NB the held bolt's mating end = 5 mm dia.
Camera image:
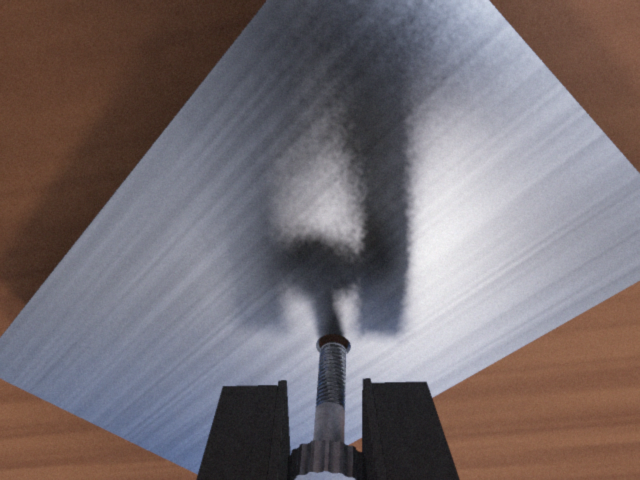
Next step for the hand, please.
It's lined up and straight, so push it straight in.
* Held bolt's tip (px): (333, 350)
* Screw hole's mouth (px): (333, 346)
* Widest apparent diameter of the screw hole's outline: 30 px
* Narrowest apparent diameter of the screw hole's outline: 20 px
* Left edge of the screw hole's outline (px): (318, 345)
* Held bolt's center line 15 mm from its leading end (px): (329, 422)
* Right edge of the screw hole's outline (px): (348, 347)
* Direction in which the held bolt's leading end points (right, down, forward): [0.06, -0.60, 0.80]
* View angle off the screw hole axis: 48.0°
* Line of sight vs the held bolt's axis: 48.3°
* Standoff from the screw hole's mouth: 1.0 mm
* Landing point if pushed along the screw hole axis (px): (333, 346)
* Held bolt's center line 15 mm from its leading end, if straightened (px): (329, 422)
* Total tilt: 0.2°
